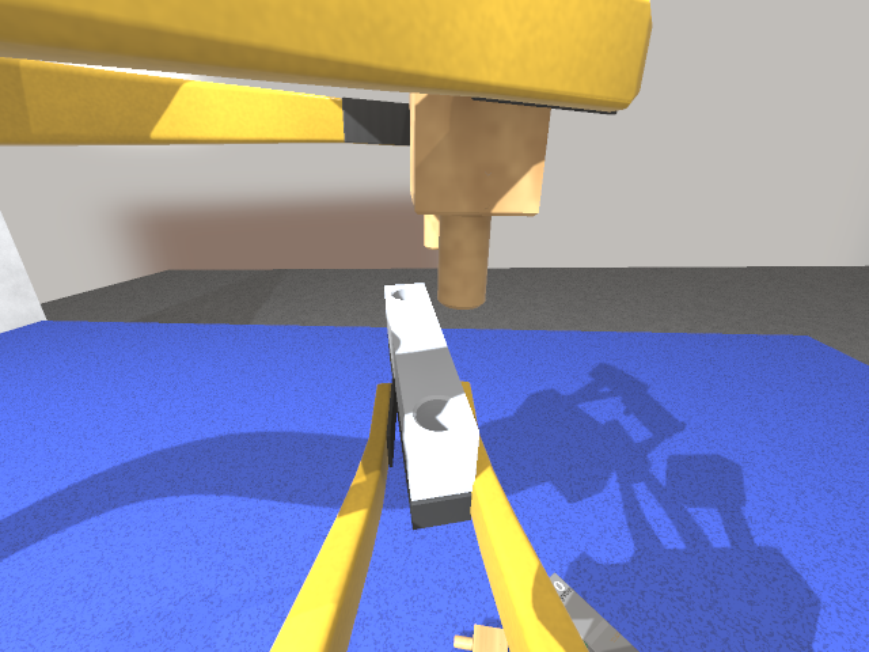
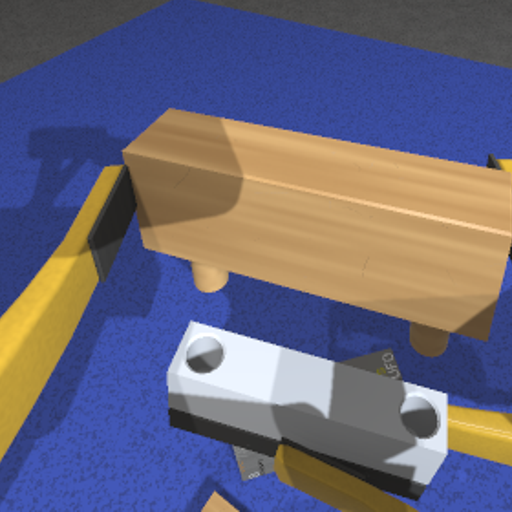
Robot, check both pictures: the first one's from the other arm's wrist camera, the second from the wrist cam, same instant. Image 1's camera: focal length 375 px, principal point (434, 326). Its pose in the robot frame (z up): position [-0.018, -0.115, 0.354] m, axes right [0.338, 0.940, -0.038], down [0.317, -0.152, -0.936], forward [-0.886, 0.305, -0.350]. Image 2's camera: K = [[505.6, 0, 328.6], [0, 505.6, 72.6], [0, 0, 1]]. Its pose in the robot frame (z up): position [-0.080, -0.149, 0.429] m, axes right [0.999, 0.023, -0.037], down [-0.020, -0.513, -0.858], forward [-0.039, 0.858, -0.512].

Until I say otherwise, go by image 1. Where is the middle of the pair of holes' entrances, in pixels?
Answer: (418, 338)
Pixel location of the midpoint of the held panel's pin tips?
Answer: (446, 268)
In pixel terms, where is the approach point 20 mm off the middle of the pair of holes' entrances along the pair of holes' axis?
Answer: (416, 248)
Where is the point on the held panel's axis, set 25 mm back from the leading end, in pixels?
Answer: (450, 128)
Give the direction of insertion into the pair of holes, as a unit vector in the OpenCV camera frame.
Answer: [-0.01, 0.85, 0.52]
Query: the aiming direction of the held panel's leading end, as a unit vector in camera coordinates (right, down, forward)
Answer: [-0.02, 0.93, 0.37]
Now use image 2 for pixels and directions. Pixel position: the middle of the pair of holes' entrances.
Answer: (310, 383)
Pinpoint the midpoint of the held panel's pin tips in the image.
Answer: (313, 308)
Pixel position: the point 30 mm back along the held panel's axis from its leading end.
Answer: (312, 190)
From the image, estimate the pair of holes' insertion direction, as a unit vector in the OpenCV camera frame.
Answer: [-0.15, 0.83, 0.53]
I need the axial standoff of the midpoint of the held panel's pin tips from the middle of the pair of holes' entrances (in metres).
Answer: 0.0145 m
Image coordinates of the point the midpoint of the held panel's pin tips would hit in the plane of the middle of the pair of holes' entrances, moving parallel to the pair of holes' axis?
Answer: (304, 349)
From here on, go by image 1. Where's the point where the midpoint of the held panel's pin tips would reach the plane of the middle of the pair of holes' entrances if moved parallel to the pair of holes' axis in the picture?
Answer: (444, 329)
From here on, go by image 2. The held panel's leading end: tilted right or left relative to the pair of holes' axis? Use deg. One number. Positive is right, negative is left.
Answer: +9
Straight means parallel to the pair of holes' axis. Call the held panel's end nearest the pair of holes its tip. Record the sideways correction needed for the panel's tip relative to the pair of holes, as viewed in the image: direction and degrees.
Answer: Left, 9°
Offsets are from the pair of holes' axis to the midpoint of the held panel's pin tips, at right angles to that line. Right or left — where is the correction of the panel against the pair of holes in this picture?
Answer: Right
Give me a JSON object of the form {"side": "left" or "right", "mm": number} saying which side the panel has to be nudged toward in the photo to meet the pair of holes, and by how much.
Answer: {"side": "right", "mm": 2.9}
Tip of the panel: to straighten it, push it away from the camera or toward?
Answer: Away
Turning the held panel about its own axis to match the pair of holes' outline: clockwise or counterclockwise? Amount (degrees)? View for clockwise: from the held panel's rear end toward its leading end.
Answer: counterclockwise, 6°
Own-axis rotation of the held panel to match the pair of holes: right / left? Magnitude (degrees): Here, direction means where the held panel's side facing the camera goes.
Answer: right, 6°
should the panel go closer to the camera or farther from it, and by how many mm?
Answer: closer to the camera, 6.2 mm
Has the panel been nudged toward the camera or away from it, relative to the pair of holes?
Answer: Away from it
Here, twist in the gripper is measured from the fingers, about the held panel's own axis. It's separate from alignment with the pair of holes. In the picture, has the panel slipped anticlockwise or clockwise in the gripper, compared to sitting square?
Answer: clockwise
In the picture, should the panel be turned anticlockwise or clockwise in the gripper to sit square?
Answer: anticlockwise
